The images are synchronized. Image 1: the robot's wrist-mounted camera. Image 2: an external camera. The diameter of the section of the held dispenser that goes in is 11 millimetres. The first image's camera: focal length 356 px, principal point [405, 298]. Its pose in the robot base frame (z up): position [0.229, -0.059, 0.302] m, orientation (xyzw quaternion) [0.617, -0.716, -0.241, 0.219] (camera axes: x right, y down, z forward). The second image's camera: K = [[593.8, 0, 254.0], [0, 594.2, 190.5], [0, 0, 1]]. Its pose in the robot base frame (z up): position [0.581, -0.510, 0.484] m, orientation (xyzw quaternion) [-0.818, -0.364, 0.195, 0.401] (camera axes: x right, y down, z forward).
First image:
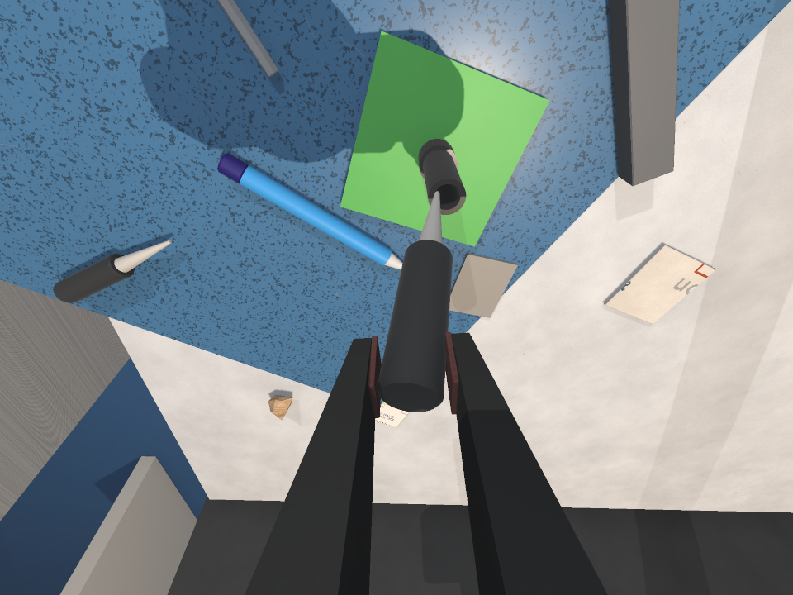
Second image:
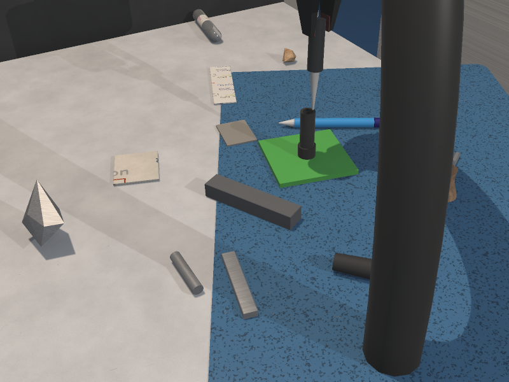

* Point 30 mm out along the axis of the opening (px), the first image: [455, 226]
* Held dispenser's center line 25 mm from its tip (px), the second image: [313, 88]
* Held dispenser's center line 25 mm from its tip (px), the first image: [432, 225]
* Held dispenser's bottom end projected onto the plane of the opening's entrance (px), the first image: [436, 191]
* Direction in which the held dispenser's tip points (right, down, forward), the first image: [0.13, -0.73, 0.67]
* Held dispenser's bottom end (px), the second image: [312, 109]
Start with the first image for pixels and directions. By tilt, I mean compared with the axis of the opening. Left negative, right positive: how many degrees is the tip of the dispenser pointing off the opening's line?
10.9°
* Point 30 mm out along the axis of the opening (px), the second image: [308, 87]
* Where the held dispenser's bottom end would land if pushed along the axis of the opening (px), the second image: [312, 110]
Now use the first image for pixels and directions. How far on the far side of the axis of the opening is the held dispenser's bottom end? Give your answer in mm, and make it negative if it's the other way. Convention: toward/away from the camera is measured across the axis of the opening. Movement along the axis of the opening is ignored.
-4
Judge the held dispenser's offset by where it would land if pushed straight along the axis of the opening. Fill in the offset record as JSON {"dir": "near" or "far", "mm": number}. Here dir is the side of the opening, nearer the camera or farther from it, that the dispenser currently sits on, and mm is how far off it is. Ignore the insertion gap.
{"dir": "near", "mm": 4}
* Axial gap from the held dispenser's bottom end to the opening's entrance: 2 mm
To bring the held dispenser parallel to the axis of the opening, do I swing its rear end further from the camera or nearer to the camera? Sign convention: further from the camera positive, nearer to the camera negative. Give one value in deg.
-6.5
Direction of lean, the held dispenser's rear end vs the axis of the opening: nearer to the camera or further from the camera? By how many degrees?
6.5° further
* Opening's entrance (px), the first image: [447, 197]
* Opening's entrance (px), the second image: [307, 111]
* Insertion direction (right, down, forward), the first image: [-0.02, -0.62, 0.79]
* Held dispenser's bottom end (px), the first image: [437, 193]
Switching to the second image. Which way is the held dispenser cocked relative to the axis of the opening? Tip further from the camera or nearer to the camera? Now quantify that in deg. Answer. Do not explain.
12.6° nearer
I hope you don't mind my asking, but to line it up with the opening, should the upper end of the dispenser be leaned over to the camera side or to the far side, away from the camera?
Camera side
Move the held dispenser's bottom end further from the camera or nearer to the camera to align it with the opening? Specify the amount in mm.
1 mm nearer
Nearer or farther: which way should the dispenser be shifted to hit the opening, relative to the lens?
Nearer
